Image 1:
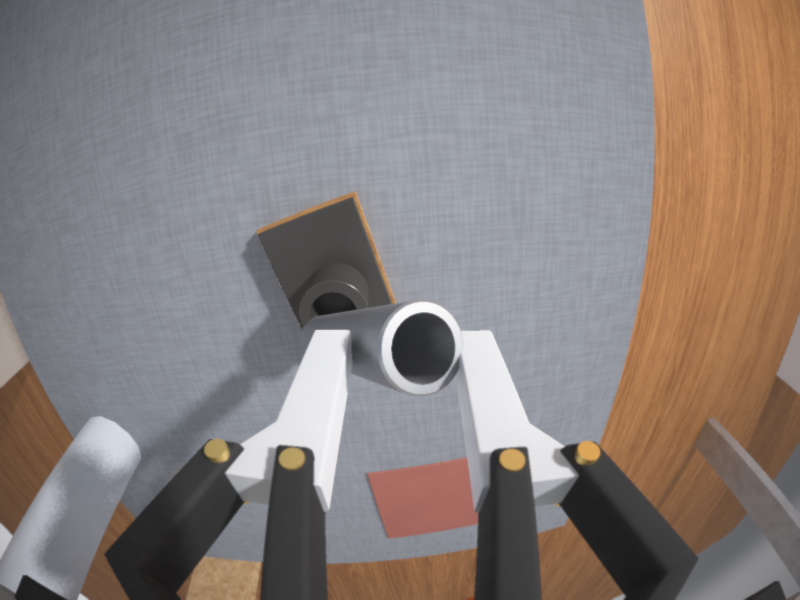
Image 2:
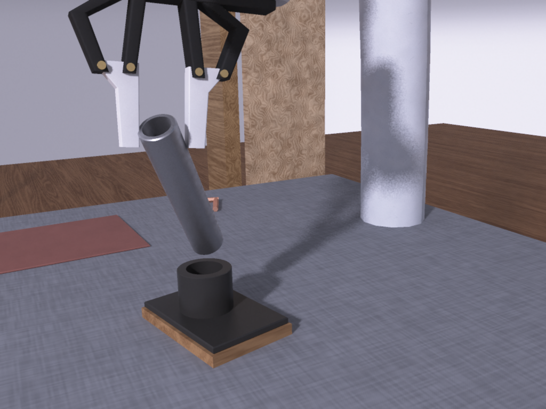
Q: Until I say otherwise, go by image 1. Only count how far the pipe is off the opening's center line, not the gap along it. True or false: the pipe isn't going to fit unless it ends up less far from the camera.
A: True
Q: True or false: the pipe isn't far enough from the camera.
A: False
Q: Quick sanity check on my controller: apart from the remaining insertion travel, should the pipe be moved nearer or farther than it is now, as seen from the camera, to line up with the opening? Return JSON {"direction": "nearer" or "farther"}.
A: {"direction": "nearer"}
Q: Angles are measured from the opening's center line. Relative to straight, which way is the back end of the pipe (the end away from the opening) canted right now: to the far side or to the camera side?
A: Camera side
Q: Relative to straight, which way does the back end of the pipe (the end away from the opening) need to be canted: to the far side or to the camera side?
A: Far side
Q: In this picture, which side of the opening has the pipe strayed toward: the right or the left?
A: It has strayed toward the left.
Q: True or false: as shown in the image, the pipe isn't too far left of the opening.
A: False
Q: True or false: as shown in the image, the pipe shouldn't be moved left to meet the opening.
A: True
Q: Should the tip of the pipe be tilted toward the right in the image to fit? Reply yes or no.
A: yes
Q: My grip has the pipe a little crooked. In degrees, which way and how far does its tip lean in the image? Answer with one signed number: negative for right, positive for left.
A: 13.2°
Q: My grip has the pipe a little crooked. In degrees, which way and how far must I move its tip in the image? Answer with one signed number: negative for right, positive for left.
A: -13.2°
